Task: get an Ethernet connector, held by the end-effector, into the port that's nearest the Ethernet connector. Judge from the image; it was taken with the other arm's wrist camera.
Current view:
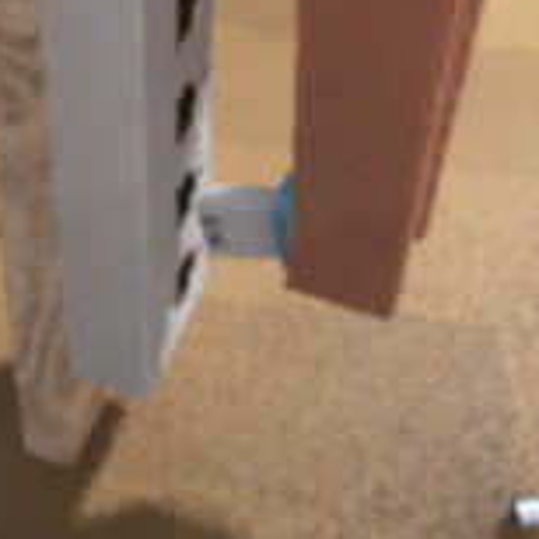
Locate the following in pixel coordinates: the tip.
(206, 221)

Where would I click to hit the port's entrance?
(183, 201)

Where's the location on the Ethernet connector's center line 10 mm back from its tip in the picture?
(258, 222)

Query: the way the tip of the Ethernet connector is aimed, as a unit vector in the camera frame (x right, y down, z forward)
[-0.89, -0.08, 0.44]

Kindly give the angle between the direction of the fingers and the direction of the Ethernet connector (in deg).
74°

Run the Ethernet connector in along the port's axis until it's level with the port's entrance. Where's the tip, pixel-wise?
(183, 214)

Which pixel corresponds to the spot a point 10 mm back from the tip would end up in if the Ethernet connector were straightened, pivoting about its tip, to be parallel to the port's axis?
(258, 237)

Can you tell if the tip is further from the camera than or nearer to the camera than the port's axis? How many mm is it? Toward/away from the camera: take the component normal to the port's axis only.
Unclear from this view: somewhere between 4.0 mm nearer and 9.0 mm further. A closer look or another angle would help.

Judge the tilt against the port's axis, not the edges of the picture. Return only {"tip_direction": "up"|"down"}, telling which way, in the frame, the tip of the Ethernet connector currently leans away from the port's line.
{"tip_direction": "down"}

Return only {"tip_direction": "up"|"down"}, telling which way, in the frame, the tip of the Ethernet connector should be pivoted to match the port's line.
{"tip_direction": "up"}

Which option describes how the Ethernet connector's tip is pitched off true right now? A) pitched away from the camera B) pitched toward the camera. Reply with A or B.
A

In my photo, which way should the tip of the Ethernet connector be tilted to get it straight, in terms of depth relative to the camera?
Toward the camera

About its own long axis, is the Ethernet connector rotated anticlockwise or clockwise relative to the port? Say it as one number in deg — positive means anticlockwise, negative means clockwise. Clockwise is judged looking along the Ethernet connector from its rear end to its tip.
-7
